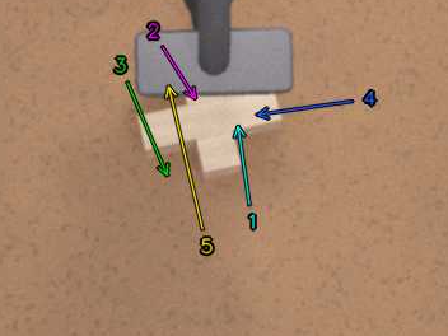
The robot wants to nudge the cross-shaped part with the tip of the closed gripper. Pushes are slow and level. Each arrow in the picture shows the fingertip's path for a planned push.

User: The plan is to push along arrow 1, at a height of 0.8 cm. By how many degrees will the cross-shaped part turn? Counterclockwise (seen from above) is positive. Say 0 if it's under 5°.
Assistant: 20
